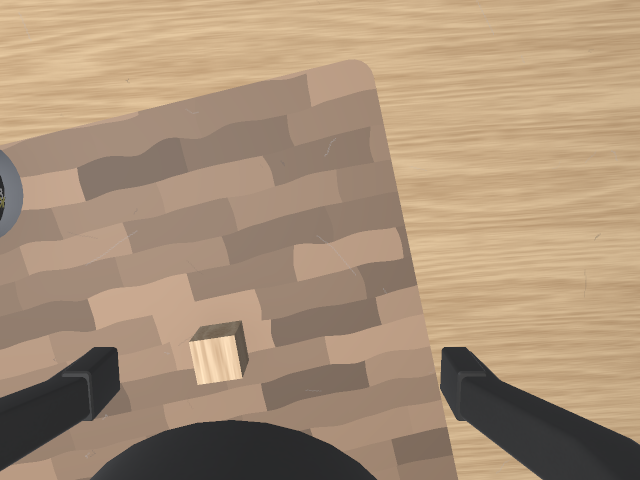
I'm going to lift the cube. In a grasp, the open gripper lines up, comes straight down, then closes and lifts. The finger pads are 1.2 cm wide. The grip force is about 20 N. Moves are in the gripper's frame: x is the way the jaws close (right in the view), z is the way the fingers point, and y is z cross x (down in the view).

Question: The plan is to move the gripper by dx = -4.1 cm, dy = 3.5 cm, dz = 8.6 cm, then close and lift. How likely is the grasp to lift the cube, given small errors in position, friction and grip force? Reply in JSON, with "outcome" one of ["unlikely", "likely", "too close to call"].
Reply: {"outcome": "likely"}
